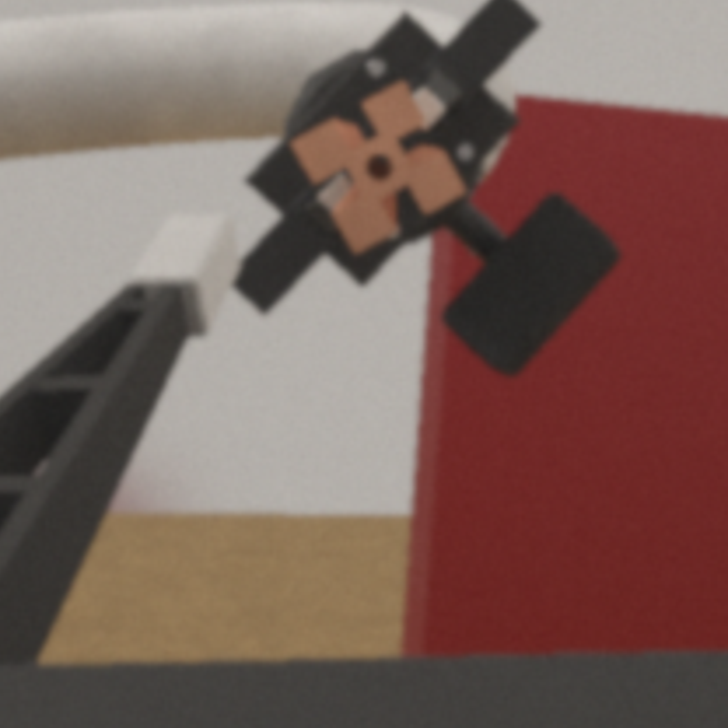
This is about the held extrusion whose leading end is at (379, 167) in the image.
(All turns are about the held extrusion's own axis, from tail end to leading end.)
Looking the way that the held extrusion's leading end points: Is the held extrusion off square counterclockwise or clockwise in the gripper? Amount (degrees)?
Counterclockwise, 17°
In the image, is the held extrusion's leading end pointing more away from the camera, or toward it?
Toward
